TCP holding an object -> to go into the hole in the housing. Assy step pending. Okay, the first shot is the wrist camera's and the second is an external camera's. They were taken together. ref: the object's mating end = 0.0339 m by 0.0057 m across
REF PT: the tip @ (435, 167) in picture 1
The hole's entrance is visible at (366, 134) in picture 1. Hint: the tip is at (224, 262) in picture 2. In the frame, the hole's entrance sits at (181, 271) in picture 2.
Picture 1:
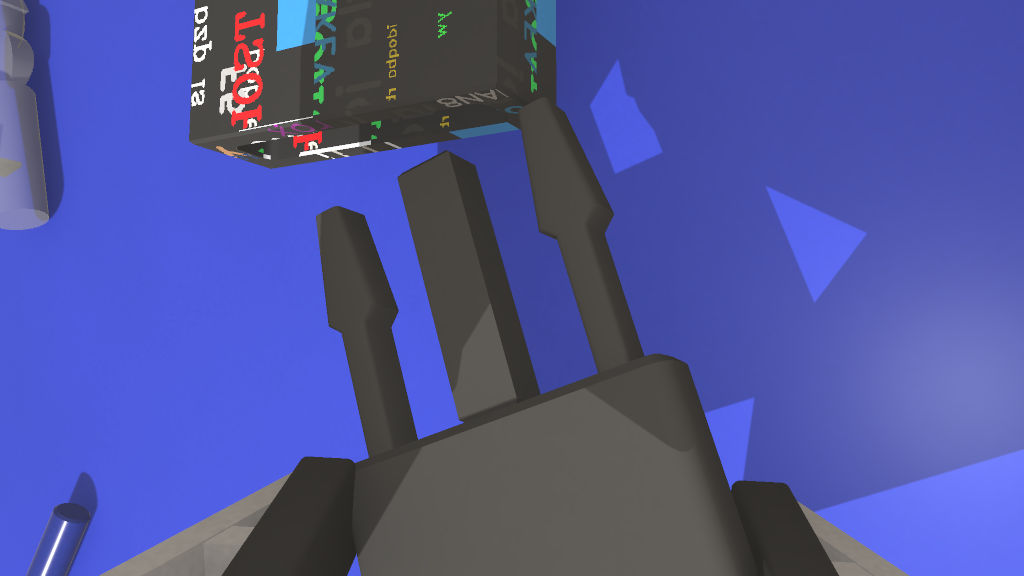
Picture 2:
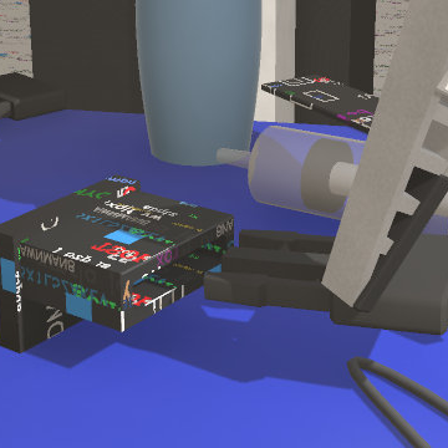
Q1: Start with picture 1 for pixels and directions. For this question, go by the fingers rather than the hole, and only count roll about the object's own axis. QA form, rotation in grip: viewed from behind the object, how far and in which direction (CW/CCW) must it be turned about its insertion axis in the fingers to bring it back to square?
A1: 27.0° CW
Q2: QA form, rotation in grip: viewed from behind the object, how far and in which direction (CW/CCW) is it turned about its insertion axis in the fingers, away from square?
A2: 27.0° CCW
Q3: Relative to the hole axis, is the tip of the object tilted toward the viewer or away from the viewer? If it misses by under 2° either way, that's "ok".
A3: Away
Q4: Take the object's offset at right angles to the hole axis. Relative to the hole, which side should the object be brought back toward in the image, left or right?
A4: Left
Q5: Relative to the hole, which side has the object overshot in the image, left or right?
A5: Right
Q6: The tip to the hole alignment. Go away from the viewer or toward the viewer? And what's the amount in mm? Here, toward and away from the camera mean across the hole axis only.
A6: Away, 6 mm
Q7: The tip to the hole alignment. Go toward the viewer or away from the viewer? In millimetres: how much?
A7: Away, 6 mm
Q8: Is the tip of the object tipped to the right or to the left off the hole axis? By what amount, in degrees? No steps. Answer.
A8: Left, 13.6°
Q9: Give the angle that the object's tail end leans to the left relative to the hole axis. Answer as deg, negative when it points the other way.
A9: -13.6
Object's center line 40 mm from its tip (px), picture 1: (534, 533)
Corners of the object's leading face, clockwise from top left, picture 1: (313, 216), (544, 95), (567, 113), (344, 227)
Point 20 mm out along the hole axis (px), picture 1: (362, 307)
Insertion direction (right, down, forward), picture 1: [0.00, -0.99, 0.12]
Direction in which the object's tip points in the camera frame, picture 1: [-0.26, -0.92, 0.29]
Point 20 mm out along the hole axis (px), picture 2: (255, 293)
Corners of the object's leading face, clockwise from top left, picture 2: (242, 228), (243, 250), (204, 300), (203, 276)
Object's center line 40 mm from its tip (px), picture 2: (401, 278)
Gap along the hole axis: 5 mm
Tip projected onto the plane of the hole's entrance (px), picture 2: (206, 257)
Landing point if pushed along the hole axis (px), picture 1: (436, 122)
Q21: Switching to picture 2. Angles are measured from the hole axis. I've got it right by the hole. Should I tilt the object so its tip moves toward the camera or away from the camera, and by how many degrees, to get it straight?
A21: Tip away from the camera, 15.3°
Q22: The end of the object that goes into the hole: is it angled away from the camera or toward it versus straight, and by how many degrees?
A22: Toward the camera, 15.3°
